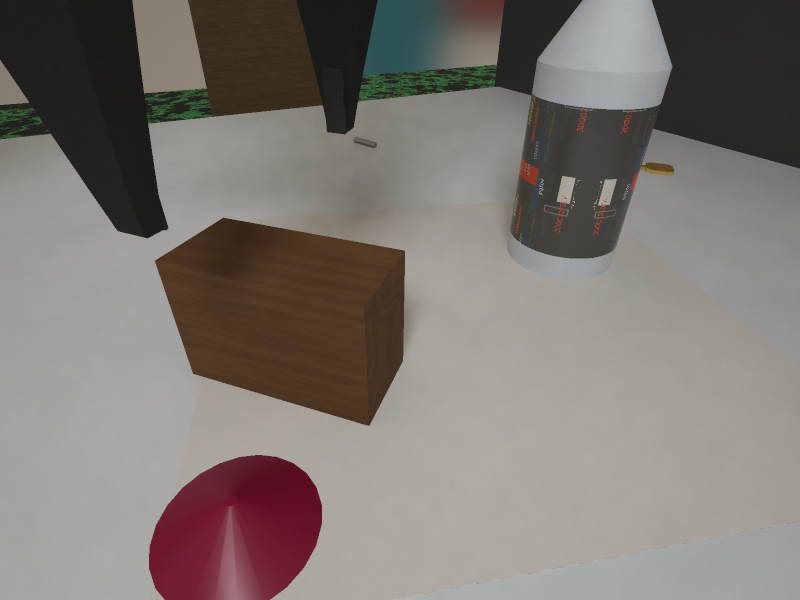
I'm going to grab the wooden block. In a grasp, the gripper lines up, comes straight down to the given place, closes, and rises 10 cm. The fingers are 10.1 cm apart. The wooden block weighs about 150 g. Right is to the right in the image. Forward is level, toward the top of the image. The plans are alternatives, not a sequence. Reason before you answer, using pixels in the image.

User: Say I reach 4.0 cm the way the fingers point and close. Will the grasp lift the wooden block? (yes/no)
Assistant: Open fingertips: (192, 338) and (341, 217)
Their height above the table: 5.9 cm
Way in: clear.
The fingers overlap it by 0.3 cm from their tips.
Width at the pads: 4.2 cm
Once gripped, the pads press on it head-on.
Weight: about 150 g
Center of mass: (292, 316), 0.1 cm horizontally from the middle of where it's gripped
The pads can hold that.
Answer: yes

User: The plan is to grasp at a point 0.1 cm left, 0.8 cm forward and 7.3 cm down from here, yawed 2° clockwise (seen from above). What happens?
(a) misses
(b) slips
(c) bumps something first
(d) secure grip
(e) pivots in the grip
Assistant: Open fingertips: (216, 390) and (347, 266)
Their height above the table: 2.6 cm
Way in: clear.
The fingers overlap it by 3.6 cm from their tips.
Width at the pads: 4.3 cm
Once gripped, the pads press on it head-on.
Weight: about 150 g
Center of mass: (292, 316), 0.3 cm horizontally from the middle of where it's gripped
The pads can hold that.
Answer: d

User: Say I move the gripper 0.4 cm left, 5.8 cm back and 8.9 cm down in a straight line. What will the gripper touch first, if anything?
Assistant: Path of the gripper's tip: (267, 168) to (257, 462)
Height above the table: 9.9 cm to 0.9 cm
After 5.1 cm, a finger hits the wooden block at (339, 239).
Answer: The wooden block

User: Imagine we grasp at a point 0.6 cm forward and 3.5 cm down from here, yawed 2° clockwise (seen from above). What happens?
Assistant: Open fingertips: (193, 313) and (345, 202)
Their height above the table: 6.4 cm
Way in: clear.
Between the pads: nothing. They close 0.2 cm short of it.
Answer: The fingers miss it, and close on air.

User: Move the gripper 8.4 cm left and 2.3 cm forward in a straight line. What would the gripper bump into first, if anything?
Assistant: Path of the gripper's tip: (267, 168) to (69, 146)
Height above the table: 9.9 cm to 9.9 cm
Nothing is in the way.
Answer: Nothing

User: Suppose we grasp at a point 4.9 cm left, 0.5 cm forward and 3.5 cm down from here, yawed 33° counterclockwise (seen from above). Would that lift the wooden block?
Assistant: Open fingertips: (185, 199) and (127, 322)
Their height above the table: 6.4 cm
Way in: clear.
Between the pads: nothing. They close 0.2 cm short of it.
Answer: No.
